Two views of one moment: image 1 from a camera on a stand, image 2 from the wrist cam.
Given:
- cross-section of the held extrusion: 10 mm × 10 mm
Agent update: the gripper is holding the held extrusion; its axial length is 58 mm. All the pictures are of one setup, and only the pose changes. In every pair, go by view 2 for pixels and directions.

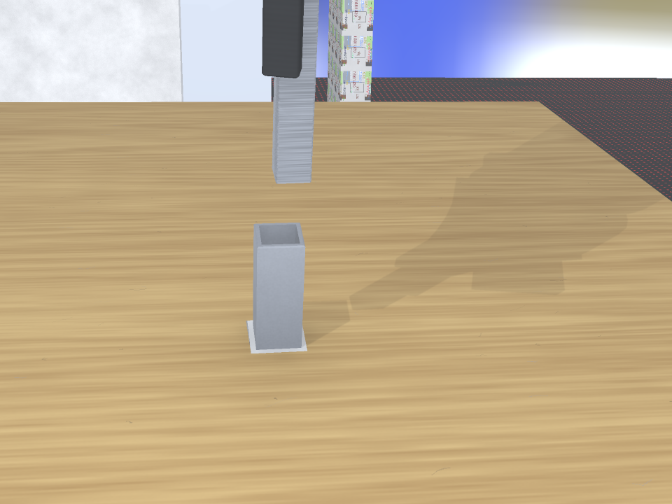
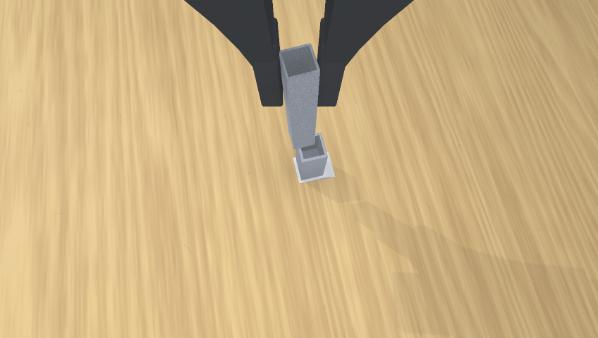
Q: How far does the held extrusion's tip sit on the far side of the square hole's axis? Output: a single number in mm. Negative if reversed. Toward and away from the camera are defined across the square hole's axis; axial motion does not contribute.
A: -4.2

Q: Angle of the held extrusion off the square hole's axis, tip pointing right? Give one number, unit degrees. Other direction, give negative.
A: 1

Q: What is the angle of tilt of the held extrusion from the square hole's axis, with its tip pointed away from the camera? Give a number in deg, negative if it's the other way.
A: 0

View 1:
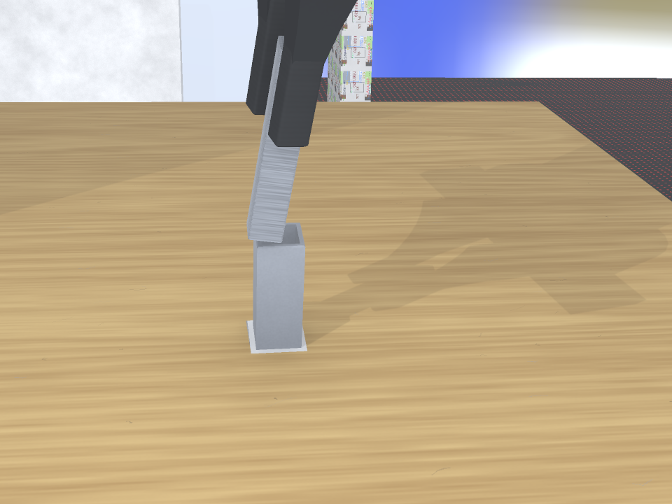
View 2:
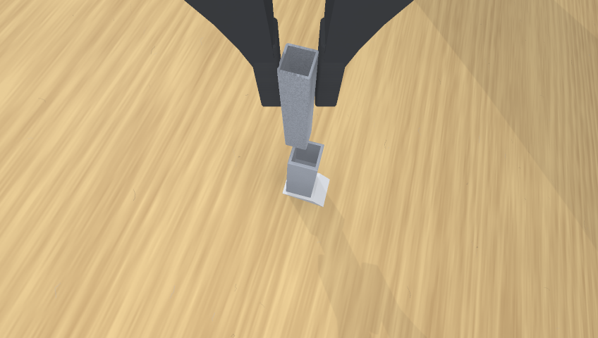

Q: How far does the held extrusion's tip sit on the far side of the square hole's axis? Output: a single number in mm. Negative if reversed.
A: 5.6

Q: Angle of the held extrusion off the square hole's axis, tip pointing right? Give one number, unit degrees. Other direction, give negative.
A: 2

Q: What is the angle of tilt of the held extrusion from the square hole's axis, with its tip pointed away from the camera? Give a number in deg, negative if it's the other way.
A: 8
